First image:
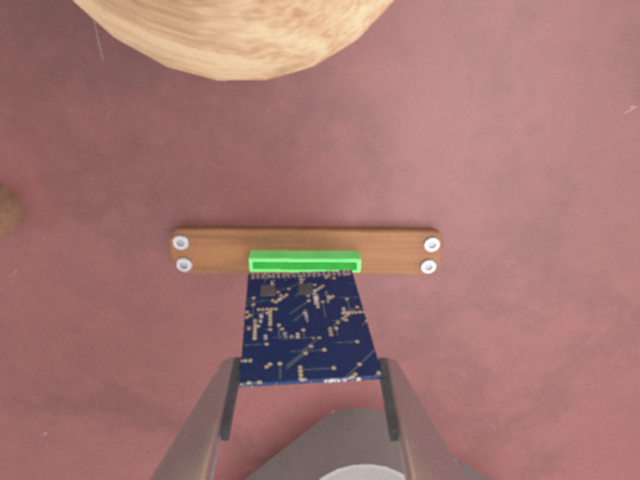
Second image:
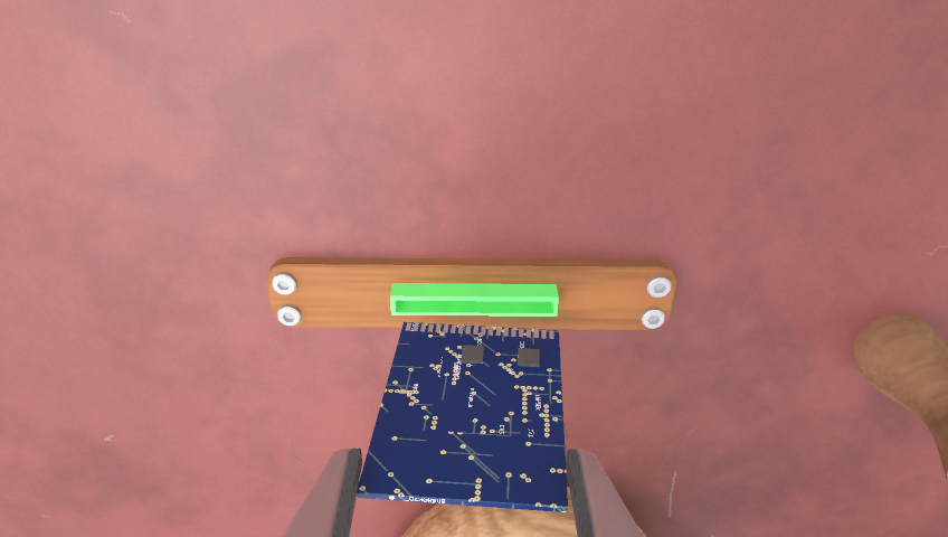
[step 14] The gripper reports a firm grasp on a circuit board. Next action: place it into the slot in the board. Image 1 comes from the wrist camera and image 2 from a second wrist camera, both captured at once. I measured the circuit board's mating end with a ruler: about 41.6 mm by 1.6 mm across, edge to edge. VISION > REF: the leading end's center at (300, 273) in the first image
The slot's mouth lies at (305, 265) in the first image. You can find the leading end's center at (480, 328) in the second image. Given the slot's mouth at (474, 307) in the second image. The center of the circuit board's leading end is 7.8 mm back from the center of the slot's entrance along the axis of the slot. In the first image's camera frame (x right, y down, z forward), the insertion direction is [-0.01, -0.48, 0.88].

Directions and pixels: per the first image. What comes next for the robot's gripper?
Swing the circuit board's back end 5° left, pivoting on its leading end. Move the circuit board 1.7 mm right and 1.4 mm to the far side. Then slide it straight in.
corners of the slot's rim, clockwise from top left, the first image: (252, 261), (357, 262), (357, 270), (252, 269)
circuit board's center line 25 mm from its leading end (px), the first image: (304, 311)
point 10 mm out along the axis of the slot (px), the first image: (304, 279)
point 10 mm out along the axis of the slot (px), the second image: (474, 328)
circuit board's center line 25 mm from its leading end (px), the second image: (473, 390)
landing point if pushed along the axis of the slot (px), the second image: (480, 311)
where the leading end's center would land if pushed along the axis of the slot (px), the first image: (300, 262)
